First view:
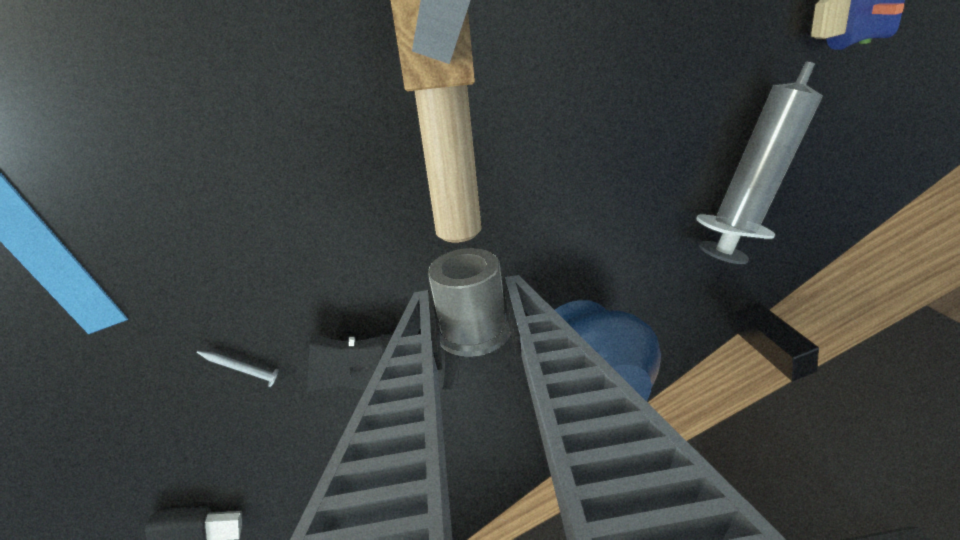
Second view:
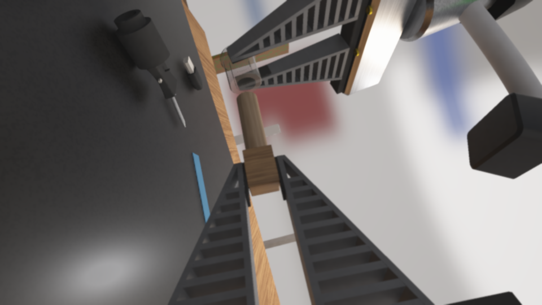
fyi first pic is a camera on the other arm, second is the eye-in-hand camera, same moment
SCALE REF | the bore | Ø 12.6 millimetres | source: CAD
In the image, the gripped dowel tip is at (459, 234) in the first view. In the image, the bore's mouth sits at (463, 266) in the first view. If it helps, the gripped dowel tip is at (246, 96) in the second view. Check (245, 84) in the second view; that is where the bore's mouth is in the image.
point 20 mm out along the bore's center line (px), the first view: (452, 199)
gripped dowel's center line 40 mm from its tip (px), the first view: (439, 76)
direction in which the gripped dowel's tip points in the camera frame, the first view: [0.09, 0.87, 0.48]
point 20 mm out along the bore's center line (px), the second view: (253, 111)
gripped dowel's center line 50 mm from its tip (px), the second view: (261, 172)
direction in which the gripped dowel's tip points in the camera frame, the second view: [-0.20, -0.88, 0.43]
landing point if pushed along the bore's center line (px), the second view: (242, 85)
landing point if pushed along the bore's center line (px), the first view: (463, 262)
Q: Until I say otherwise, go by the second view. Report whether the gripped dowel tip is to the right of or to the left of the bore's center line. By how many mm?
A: left, 1.9 mm
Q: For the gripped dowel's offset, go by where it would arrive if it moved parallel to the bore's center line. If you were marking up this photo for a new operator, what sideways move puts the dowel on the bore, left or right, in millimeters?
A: Right, 1.9 mm
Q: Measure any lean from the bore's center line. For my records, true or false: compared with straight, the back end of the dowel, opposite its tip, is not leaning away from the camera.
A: True
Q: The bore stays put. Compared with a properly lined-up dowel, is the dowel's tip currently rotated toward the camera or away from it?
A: The tip is rotated 2° away from the camera.
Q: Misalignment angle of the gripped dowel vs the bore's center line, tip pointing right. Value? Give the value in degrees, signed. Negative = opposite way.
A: +4
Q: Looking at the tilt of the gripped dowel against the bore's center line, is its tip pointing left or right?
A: right
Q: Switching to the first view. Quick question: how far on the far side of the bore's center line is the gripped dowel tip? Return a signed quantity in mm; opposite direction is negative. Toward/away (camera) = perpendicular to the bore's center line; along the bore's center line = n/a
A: +1.9
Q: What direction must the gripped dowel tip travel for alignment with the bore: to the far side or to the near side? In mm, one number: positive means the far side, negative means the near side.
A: -1.9
